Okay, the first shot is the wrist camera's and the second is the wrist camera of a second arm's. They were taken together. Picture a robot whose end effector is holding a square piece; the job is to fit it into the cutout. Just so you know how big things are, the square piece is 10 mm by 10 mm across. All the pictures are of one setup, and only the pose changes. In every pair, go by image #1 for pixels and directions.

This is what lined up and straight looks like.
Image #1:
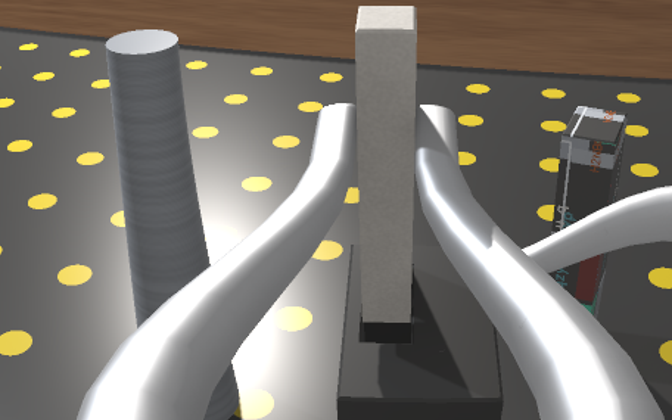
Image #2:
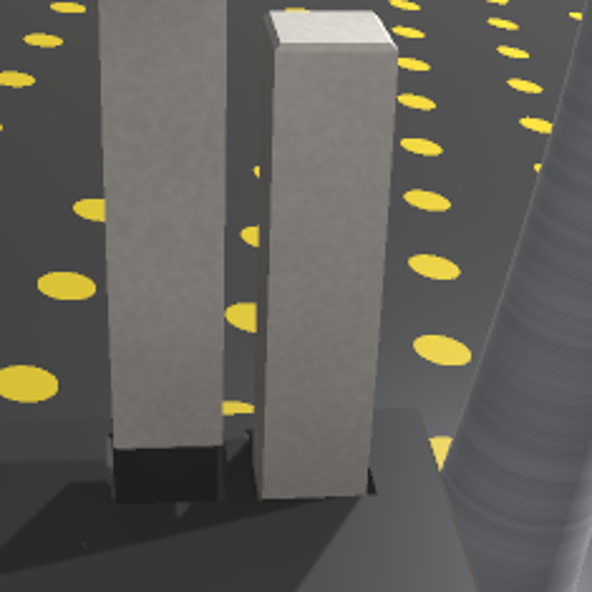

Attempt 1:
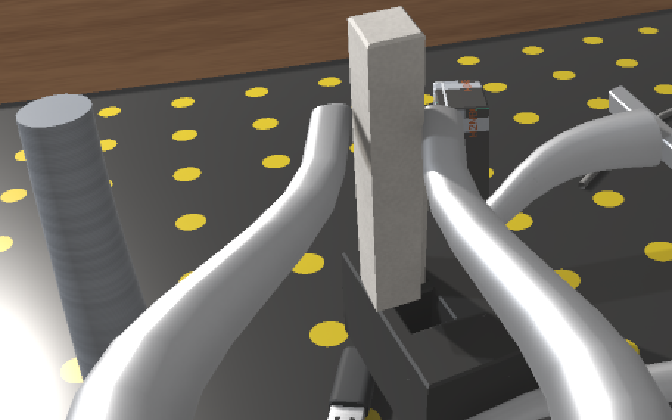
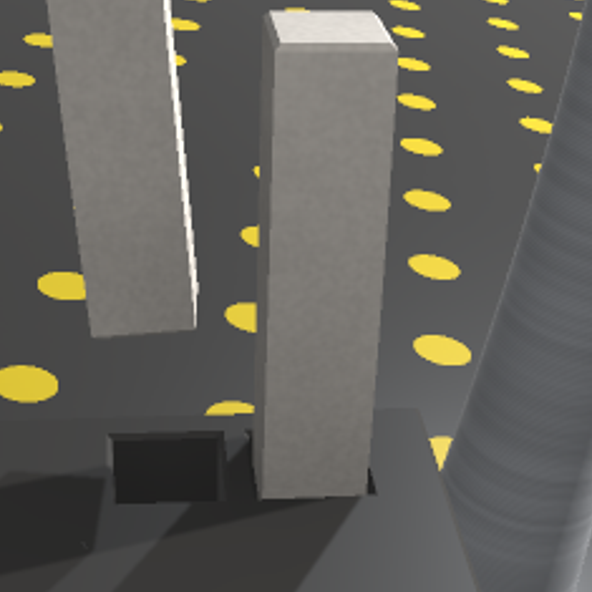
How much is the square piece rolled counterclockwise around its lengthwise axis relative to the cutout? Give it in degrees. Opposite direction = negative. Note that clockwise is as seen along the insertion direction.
-4
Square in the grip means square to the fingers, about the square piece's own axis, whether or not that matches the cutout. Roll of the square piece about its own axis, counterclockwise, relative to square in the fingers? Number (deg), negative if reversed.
+23
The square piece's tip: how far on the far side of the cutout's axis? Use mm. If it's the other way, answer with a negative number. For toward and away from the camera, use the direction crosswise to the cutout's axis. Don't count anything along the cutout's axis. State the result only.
-5.4
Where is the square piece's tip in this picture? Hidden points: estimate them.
(390, 290)
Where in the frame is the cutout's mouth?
(422, 309)

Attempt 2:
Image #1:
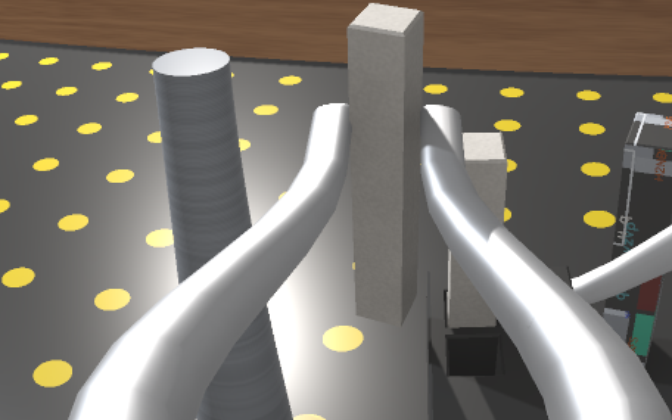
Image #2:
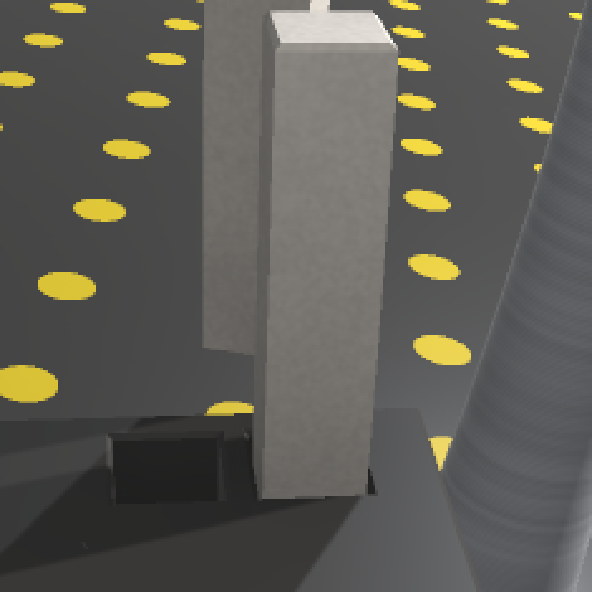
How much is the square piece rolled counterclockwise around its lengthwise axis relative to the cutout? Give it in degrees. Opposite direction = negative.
-19
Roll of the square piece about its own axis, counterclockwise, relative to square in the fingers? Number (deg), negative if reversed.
-19
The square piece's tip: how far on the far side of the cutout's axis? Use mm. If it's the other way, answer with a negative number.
+10.2
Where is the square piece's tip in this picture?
(386, 307)
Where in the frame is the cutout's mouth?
(474, 354)

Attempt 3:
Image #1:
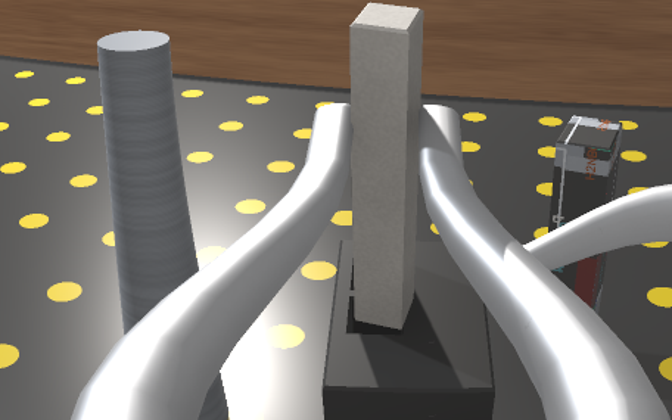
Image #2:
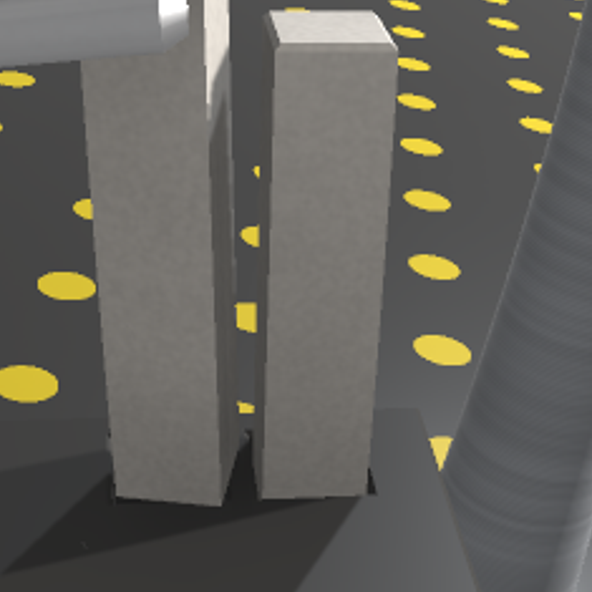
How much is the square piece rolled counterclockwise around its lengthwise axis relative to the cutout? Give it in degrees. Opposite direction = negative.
-14
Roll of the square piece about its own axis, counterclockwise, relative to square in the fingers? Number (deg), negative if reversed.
-14
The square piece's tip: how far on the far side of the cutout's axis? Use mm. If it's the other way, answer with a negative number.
+1.0
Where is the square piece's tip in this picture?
(384, 310)
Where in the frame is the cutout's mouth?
(375, 315)
